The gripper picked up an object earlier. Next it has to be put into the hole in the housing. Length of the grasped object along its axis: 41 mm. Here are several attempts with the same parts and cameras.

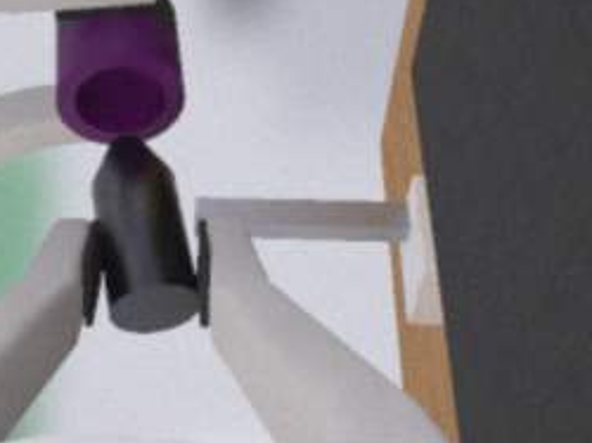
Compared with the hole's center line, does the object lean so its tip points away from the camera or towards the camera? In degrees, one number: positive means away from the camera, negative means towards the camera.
-1

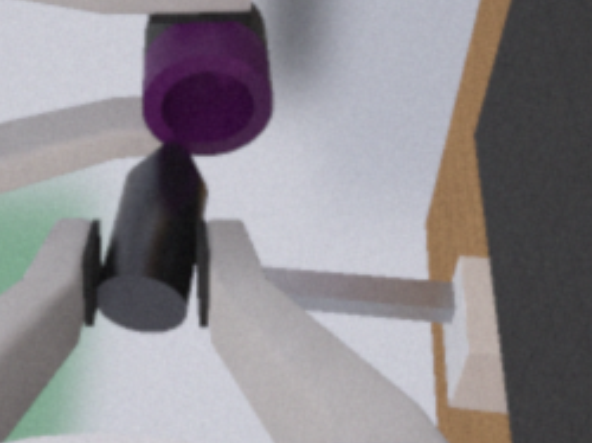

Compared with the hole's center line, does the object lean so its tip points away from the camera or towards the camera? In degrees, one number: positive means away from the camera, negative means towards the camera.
1

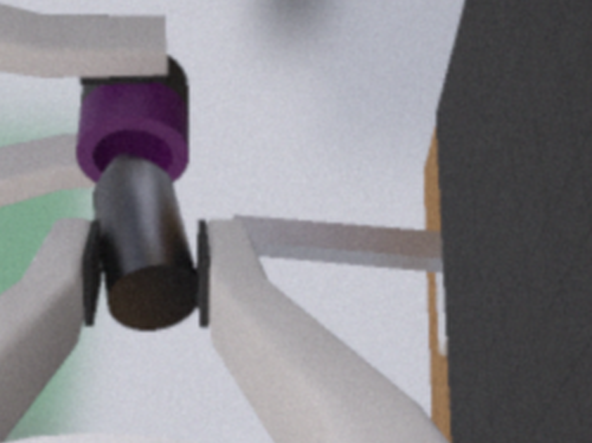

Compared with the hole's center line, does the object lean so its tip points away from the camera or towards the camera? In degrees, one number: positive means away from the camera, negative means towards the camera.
12

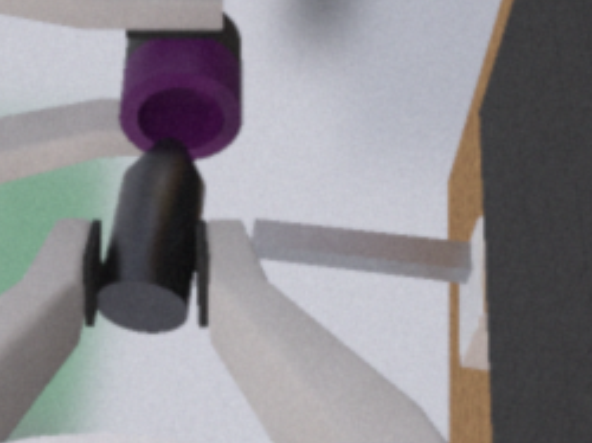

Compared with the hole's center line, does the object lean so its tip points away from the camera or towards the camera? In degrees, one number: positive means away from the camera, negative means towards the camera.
0
